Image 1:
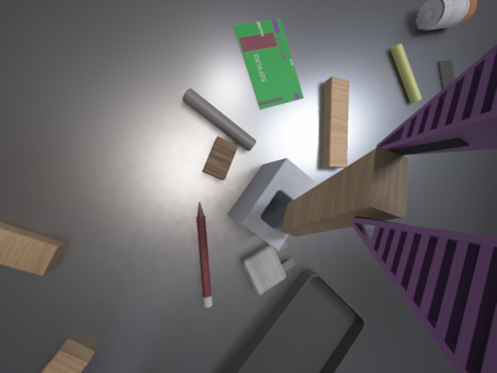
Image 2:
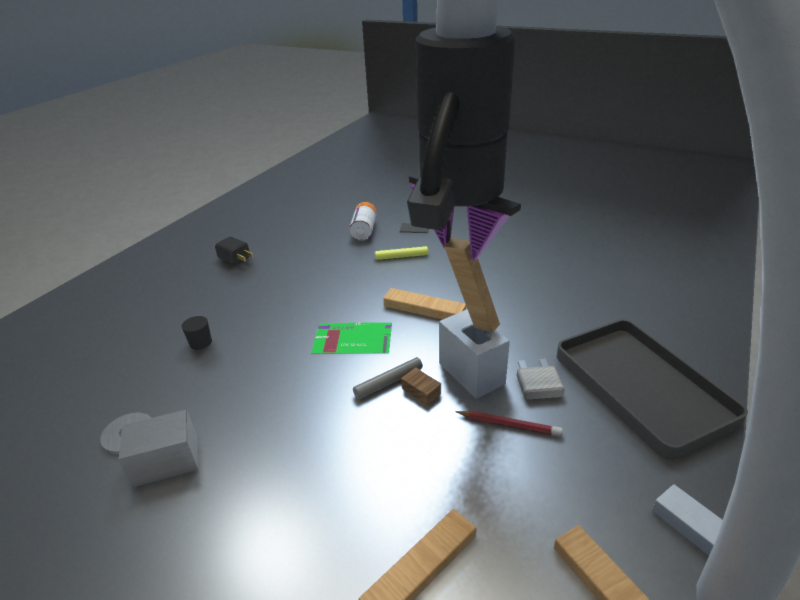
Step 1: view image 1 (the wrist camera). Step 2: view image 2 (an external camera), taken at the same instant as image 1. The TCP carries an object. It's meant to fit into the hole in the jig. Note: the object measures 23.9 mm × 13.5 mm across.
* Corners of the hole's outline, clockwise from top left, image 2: (460, 330), (474, 324), (492, 338), (478, 344)
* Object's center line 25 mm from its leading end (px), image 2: (480, 305)
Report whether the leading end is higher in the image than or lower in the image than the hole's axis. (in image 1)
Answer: Lower
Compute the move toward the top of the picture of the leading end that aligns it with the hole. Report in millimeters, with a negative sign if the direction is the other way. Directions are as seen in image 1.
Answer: 4.5
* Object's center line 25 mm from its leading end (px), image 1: (305, 214)
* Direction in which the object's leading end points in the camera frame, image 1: [-0.16, 0.28, 0.94]
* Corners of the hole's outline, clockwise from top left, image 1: (279, 189), (294, 201), (276, 230), (259, 217)
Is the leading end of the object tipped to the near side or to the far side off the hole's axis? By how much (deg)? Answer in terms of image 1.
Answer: 11 degrees to the far side
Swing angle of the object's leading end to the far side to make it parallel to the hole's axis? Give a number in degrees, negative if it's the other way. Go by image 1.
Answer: -11
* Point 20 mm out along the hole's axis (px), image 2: (477, 317)
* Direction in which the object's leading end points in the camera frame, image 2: [0.35, 0.77, 0.54]
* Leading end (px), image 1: (292, 219)
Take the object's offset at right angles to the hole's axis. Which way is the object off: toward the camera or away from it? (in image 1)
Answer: Away from the camera, 11.8 mm.
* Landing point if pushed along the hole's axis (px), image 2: (486, 329)
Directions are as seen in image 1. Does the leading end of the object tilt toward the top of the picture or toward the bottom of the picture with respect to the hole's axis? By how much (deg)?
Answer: 14 degrees down
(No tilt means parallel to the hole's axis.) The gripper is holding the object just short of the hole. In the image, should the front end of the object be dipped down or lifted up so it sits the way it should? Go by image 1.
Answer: up
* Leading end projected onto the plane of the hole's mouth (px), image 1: (289, 218)
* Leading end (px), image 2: (486, 325)
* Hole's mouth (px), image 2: (476, 334)
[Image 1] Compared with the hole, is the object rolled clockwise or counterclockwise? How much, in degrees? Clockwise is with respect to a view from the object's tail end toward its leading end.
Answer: 15 degrees counterclockwise
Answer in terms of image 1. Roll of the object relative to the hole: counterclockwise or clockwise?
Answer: Counterclockwise
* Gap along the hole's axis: 5.1 mm
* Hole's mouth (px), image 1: (277, 209)
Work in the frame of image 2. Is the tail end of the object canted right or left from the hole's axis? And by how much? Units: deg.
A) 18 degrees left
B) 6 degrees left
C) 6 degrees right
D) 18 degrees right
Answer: A
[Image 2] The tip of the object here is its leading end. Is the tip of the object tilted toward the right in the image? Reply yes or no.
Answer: yes
